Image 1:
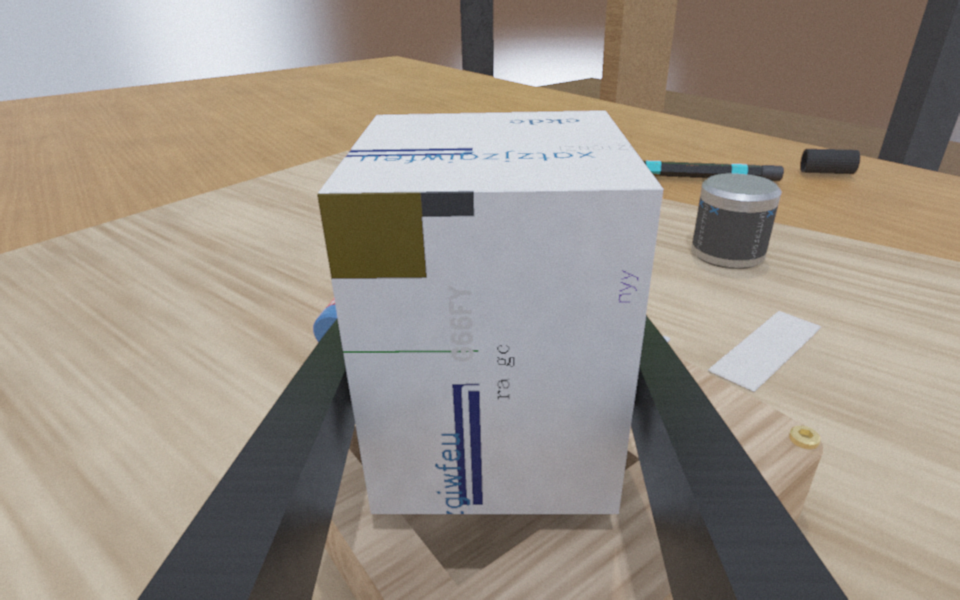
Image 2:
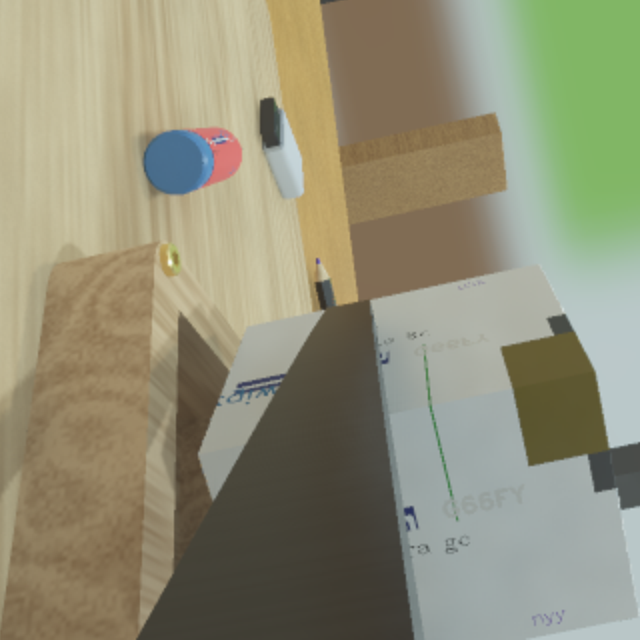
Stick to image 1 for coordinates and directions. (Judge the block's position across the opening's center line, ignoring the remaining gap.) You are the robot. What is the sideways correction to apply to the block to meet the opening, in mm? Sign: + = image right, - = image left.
-2.6 mm
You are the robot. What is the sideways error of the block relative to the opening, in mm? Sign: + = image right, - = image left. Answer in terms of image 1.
+2.6 mm
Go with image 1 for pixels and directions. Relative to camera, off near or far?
Near
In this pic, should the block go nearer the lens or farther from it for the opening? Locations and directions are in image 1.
Farther
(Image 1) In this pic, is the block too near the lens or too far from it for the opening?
Too near
